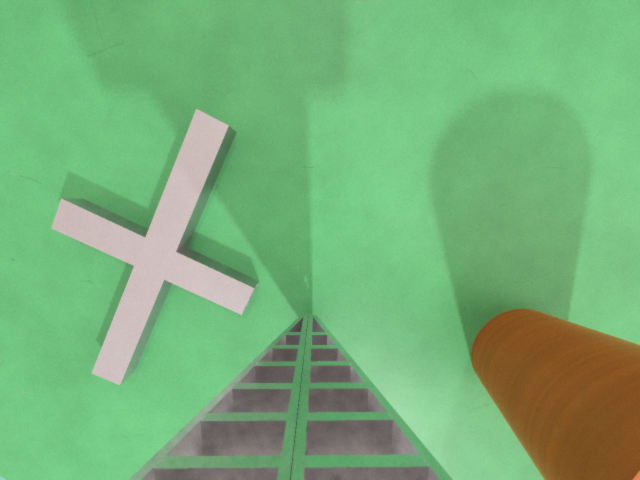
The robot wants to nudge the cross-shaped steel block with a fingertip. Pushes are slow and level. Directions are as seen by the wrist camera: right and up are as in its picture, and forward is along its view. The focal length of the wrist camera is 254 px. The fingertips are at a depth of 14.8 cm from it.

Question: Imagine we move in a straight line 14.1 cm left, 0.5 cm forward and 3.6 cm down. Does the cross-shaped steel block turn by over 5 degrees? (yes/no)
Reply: yes
